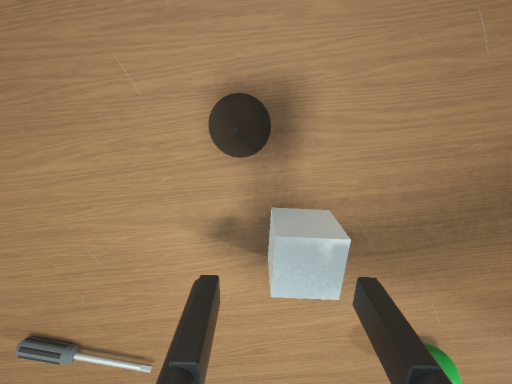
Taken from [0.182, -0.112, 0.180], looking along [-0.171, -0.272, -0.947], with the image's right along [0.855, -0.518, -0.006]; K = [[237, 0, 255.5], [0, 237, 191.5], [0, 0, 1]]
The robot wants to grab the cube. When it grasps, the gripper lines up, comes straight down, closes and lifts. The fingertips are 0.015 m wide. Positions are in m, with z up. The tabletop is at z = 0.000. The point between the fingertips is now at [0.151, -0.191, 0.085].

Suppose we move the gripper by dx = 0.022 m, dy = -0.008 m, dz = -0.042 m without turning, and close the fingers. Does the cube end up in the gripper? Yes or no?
Yes

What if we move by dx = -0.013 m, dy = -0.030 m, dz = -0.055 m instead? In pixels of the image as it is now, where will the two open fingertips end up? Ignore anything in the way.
[239, 272] and [326, 273]

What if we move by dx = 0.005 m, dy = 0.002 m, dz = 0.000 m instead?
[225, 282] and [361, 284]
